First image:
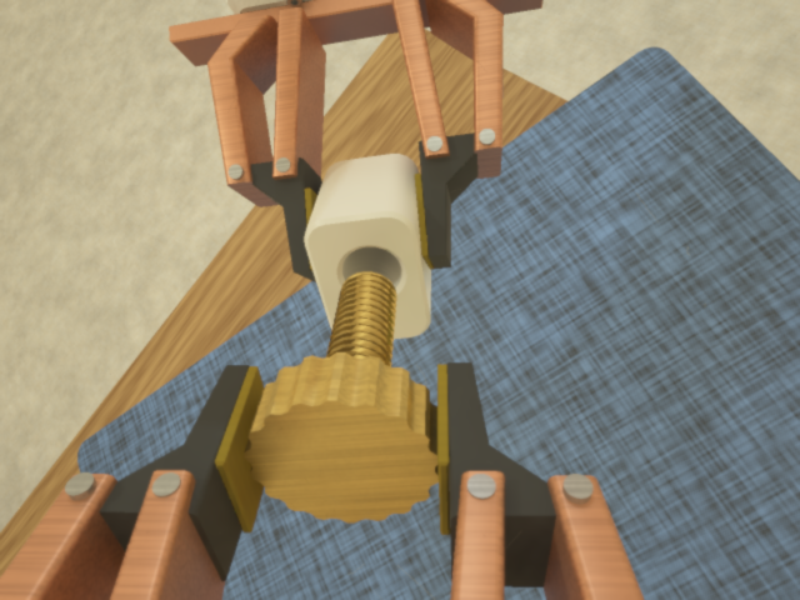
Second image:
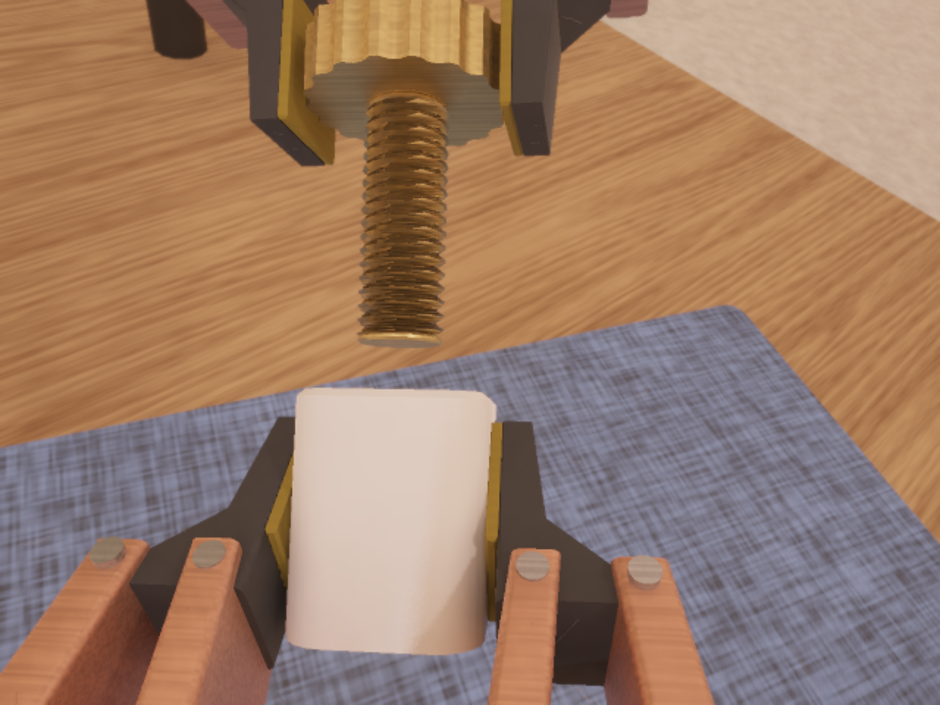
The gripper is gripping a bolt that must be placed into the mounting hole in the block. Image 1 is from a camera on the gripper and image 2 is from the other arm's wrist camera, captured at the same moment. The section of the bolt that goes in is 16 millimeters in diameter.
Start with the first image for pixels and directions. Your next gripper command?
It's lined up and straight, so push it straight in.
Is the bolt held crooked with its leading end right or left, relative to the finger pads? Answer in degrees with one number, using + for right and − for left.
0
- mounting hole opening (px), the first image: (371, 274)
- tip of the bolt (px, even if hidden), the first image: (368, 293)
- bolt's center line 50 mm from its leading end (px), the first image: (346, 440)
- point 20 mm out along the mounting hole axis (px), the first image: (365, 319)
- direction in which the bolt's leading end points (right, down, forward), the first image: [0.05, -0.61, 0.79]
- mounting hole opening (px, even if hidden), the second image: (398, 394)
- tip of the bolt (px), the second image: (400, 343)
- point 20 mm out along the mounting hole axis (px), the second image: (402, 284)
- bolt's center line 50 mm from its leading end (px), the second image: (408, 81)
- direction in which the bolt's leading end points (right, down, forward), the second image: [-0.02, 0.99, -0.10]
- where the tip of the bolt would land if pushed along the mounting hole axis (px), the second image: (398, 394)
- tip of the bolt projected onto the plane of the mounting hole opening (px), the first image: (371, 274)
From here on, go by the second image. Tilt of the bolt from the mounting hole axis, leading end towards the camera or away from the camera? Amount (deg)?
0°
